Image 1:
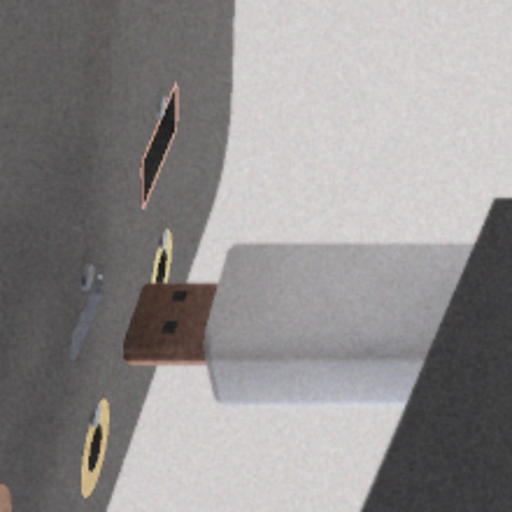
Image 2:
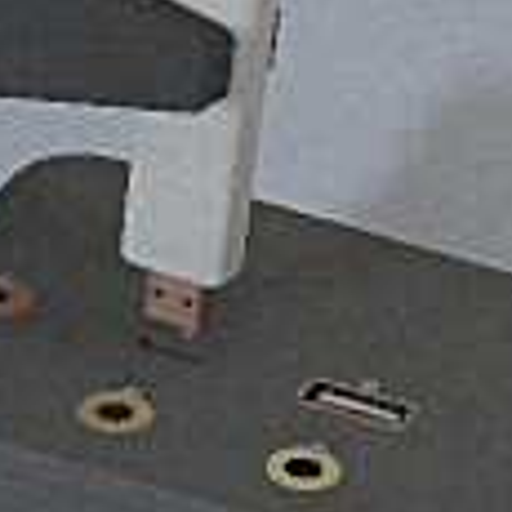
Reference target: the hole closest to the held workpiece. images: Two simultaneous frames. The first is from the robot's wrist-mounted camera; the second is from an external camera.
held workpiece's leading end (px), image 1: (135, 323)
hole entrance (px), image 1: (87, 316)
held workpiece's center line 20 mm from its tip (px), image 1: (387, 323)
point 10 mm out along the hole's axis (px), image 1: (214, 334)
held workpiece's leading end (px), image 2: (173, 321)
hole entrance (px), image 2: (173, 349)
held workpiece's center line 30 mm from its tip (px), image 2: (205, 72)
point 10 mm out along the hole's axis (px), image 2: (174, 274)
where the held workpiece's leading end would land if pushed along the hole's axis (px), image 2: (173, 349)
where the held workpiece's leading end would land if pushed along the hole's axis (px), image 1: (87, 316)
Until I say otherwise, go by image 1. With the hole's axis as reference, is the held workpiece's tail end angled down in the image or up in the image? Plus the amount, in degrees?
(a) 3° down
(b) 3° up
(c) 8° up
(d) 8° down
c
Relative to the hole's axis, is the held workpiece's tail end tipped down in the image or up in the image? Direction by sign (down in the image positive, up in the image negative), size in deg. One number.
-8
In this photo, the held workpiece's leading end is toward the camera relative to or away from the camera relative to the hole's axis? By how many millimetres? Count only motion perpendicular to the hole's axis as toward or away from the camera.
0.0 mm
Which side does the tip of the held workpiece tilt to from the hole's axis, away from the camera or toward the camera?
away
